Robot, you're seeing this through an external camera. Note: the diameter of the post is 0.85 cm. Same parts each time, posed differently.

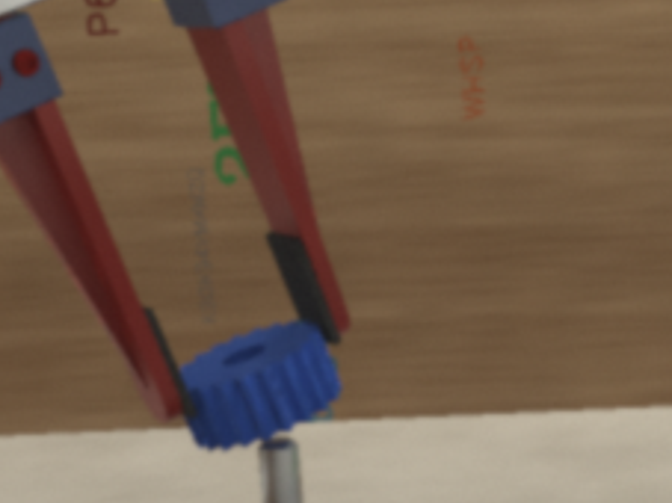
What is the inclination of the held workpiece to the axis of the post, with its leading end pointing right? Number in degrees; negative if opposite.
17
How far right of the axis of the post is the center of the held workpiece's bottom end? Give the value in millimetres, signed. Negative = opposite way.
-1.3
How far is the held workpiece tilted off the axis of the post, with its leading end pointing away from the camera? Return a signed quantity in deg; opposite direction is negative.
7
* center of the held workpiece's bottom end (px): [268, 414]

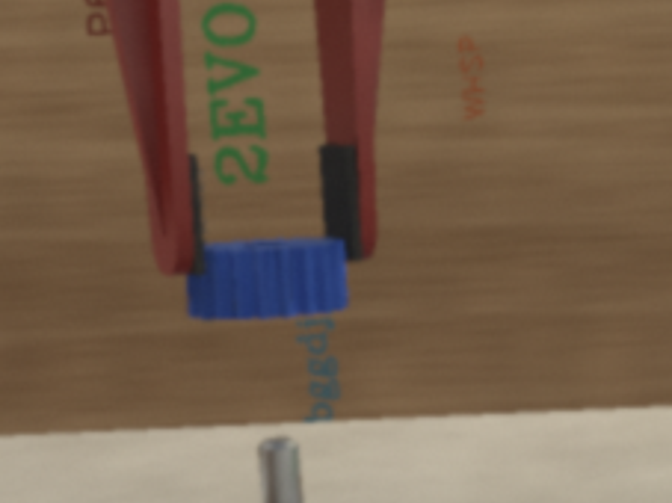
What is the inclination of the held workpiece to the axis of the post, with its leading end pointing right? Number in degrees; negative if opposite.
-1
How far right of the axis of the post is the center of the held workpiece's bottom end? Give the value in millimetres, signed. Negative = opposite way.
0.6
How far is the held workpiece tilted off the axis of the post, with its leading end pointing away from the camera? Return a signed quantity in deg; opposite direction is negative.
-3
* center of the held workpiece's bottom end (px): [269, 311]

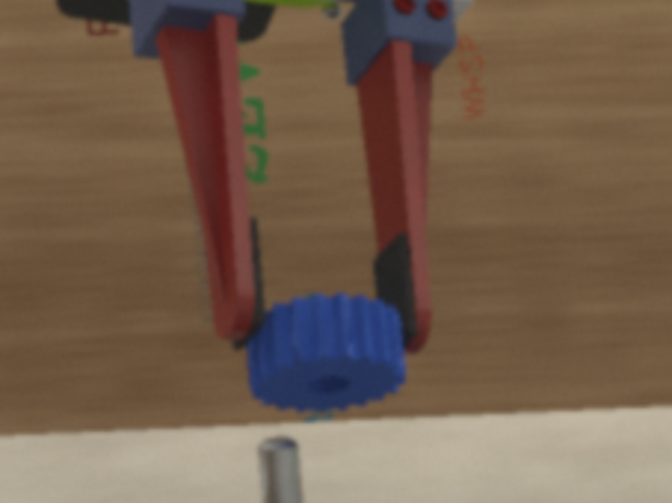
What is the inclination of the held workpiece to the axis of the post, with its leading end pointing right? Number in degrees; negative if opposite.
0
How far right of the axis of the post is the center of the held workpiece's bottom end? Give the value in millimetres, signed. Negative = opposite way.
11.5
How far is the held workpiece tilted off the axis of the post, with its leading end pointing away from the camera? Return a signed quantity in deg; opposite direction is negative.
-32
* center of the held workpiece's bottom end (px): [328, 384]

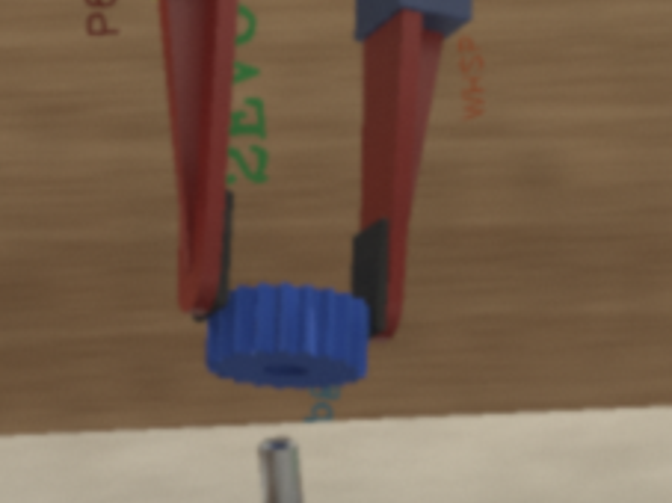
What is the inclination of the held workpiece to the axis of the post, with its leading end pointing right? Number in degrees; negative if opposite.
-7
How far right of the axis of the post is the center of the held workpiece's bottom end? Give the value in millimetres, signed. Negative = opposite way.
3.1
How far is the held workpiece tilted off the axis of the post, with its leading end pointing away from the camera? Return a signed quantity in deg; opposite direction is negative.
-24
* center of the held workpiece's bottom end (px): [286, 370]

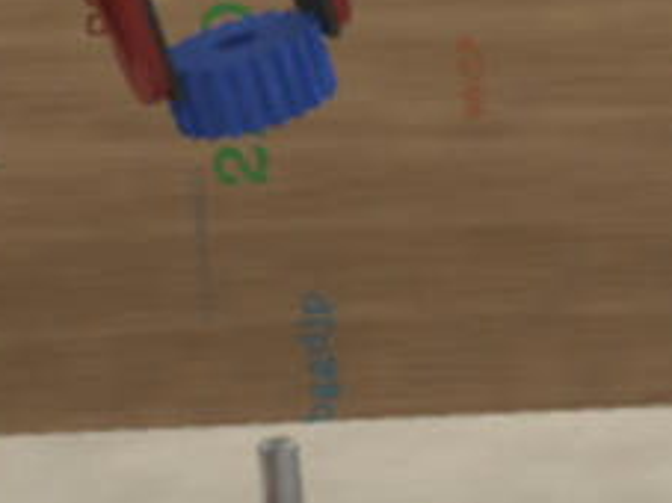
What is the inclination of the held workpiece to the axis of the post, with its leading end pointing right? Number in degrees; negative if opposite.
13
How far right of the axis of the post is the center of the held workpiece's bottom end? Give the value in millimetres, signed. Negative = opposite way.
2.0
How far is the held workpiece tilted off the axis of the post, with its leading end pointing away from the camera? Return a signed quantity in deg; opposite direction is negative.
14
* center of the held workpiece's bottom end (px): [258, 106]

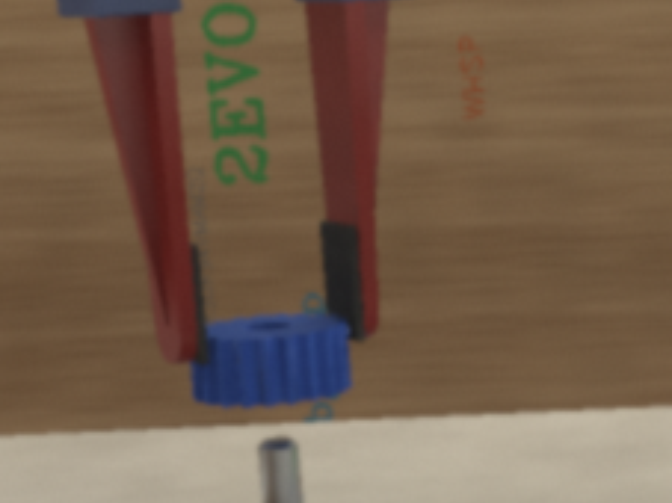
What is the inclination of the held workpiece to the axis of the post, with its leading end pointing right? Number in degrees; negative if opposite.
0
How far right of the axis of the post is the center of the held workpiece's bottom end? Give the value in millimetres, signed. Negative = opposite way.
0.0
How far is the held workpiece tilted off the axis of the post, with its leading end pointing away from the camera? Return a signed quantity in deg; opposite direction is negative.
0
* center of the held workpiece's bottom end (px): [273, 391]

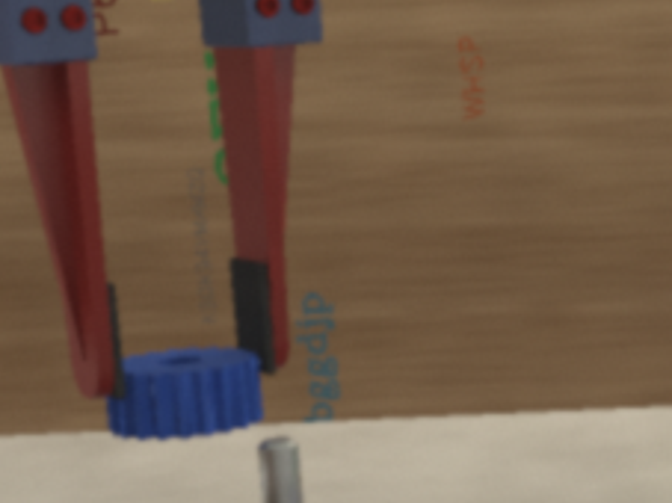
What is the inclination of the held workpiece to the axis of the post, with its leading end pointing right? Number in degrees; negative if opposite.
0
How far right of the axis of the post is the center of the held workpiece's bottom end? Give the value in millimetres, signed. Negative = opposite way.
-18.5
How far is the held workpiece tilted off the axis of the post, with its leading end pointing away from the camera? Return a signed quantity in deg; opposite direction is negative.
0
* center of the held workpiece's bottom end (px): [186, 424]

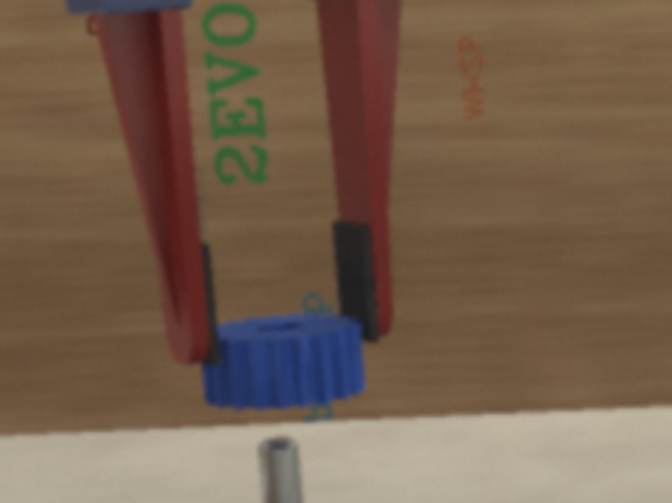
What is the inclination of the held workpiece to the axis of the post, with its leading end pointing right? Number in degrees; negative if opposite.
0
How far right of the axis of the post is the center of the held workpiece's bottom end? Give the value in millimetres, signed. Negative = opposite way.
2.5
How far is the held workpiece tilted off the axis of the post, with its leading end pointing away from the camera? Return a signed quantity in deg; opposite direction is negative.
0
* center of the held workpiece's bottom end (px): [285, 393]
